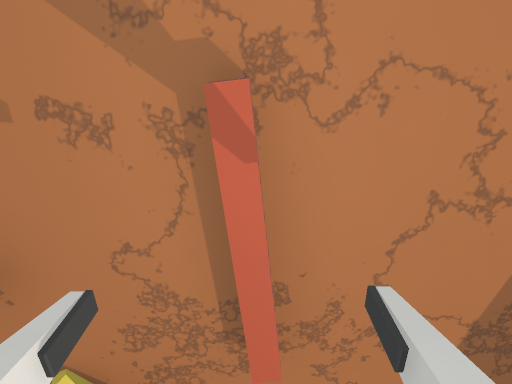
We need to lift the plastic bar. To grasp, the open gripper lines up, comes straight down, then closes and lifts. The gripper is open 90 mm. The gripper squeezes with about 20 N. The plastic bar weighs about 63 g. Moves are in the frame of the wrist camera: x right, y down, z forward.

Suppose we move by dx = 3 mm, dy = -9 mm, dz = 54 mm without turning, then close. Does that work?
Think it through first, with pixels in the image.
Open fingertips: (158, 244) and (333, 241)
Their height above the table: 16 mm
Way in: clear.
The fingers overlap it by 6 mm from their tips.
Width at the pads: 18 mm
Once gripped, the pads press on it about 5° from head-on.
Weight: about 63 g
Center of mass: (251, 253), 10 mm horizontally from the middle of where it's gripped
The pads can hold that.
Answer: Yes.

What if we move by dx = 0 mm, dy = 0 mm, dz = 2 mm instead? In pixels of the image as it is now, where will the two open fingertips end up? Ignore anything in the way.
(99, 297) and (363, 292)

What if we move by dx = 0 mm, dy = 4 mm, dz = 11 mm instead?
(111, 298) and (354, 294)
